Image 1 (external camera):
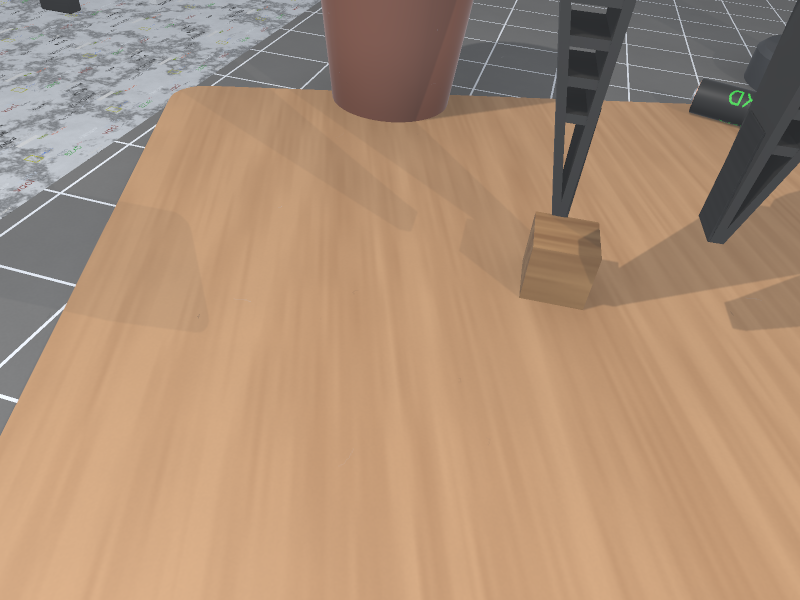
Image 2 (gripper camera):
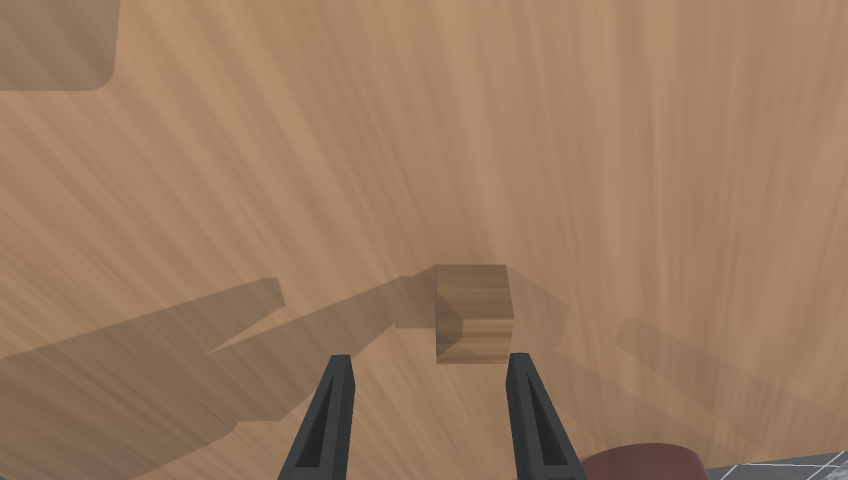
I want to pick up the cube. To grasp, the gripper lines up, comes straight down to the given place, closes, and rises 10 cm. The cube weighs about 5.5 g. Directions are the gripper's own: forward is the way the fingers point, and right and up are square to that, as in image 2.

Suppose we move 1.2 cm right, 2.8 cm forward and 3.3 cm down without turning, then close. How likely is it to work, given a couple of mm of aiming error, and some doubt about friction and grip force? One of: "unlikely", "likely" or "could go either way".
could go either way

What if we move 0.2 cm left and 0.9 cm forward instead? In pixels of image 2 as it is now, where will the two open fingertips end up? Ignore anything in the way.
[346, 339] and [493, 338]
